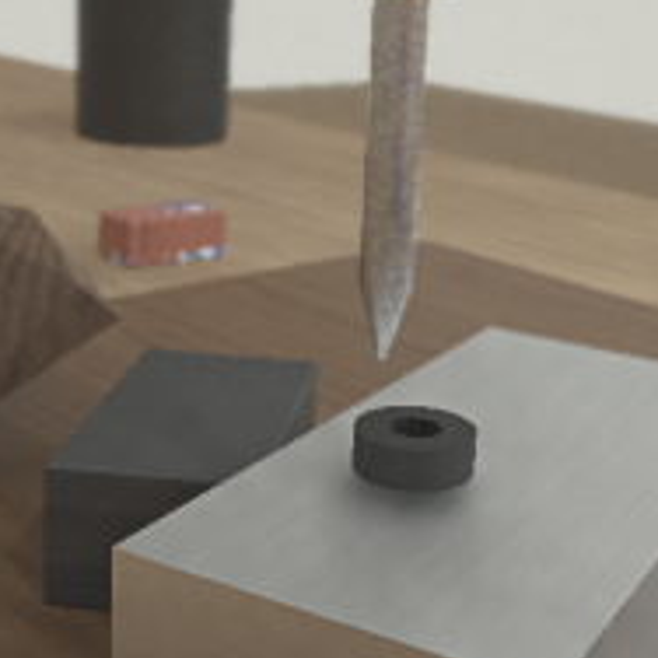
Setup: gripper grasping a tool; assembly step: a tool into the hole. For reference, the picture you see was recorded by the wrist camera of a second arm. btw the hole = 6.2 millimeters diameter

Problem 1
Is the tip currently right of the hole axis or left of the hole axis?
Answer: left
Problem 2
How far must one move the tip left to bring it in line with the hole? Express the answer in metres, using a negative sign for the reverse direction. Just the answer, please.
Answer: -0.0041
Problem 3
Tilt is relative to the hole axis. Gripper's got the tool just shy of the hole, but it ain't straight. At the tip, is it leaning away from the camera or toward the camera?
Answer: Away
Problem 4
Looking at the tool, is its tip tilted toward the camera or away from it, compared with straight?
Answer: away
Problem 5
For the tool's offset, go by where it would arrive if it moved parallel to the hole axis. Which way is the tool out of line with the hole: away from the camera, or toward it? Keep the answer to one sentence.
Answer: It is out of line toward the camera.
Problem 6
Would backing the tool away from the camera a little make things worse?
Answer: No
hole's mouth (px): [415, 427]
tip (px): [381, 357]
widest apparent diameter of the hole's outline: 55 px
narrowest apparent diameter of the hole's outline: 20 px
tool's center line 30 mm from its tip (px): [397, 72]
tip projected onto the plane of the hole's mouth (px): [375, 450]
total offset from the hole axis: 0.0087 m
